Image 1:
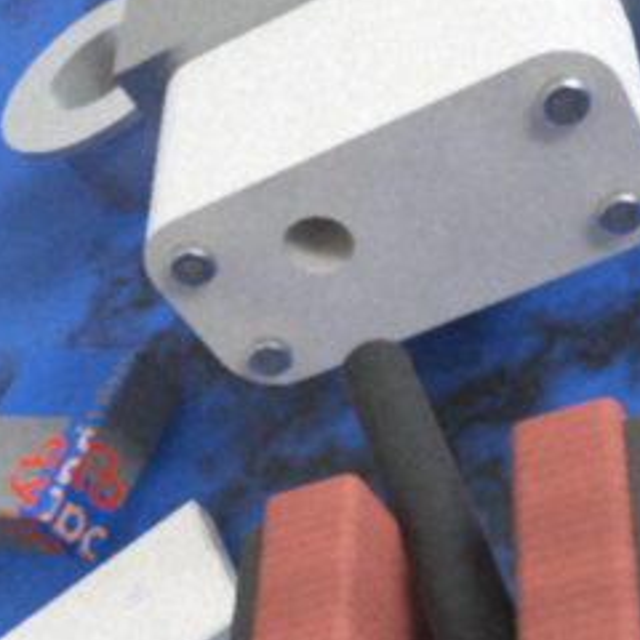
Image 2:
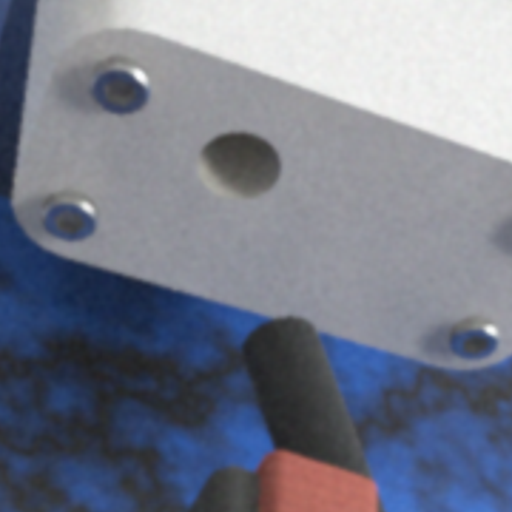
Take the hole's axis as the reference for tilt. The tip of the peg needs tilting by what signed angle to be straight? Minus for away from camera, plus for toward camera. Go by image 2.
-4°
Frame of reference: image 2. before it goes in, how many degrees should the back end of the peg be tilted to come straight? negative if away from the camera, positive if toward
+4°
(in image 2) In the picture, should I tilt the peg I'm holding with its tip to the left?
No
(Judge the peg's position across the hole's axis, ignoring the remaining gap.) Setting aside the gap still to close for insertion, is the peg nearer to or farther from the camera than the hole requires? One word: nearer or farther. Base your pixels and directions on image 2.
farther
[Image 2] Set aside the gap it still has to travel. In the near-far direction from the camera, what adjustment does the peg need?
Move it nearer the camera.
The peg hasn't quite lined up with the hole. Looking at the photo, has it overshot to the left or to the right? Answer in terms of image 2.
It has overshot to the right.
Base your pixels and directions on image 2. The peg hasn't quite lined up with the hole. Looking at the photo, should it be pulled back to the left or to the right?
It should be pulled back to the left.
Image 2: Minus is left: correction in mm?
-3.2 mm
